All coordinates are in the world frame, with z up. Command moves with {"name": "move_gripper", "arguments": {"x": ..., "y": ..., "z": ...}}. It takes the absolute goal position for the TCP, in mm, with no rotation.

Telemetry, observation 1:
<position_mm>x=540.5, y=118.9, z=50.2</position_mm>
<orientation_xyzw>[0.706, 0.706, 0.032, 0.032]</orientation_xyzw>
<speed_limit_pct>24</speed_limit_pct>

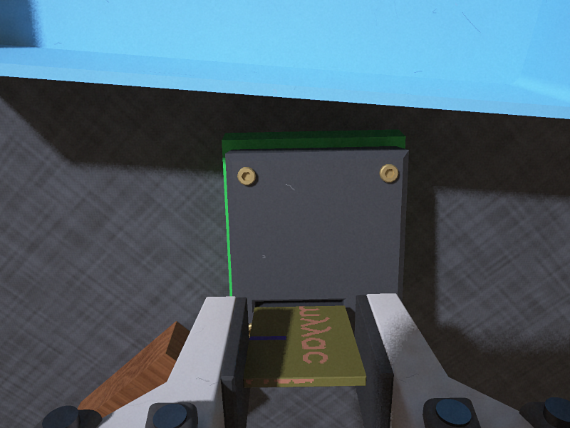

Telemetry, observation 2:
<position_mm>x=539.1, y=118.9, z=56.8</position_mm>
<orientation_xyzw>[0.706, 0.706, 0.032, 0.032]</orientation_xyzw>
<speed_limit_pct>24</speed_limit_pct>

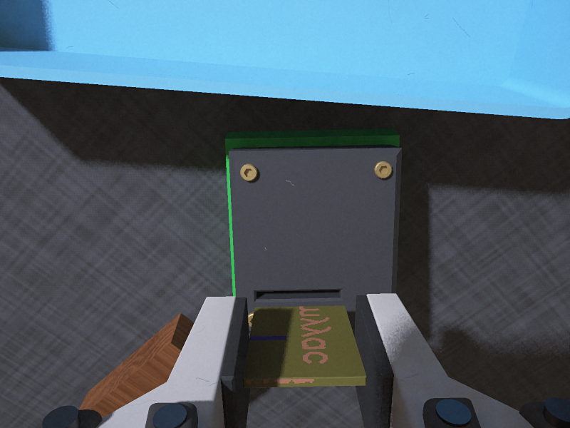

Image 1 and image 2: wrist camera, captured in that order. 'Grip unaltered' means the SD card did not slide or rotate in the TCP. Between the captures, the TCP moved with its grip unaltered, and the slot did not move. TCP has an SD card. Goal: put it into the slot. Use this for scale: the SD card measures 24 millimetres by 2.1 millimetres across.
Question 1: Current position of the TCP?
x=539.1, y=118.9, z=56.8
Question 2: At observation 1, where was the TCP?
x=540.5, y=118.9, z=50.2
